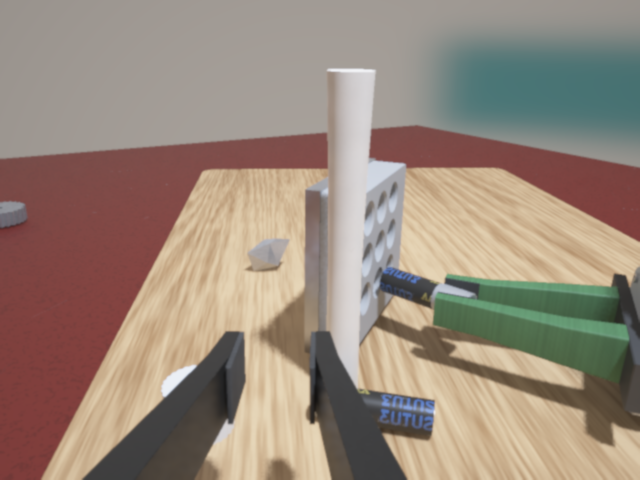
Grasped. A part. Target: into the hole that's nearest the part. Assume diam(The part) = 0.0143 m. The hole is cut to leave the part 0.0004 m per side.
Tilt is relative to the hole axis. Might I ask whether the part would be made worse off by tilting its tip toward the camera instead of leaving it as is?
No

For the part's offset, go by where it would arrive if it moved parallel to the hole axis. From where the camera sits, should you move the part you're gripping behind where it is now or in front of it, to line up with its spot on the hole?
In front

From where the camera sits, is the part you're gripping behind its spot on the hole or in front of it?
Behind

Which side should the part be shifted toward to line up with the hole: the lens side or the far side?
the lens side

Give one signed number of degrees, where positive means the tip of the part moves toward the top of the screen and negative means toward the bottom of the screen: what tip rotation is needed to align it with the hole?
-8

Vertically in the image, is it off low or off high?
High
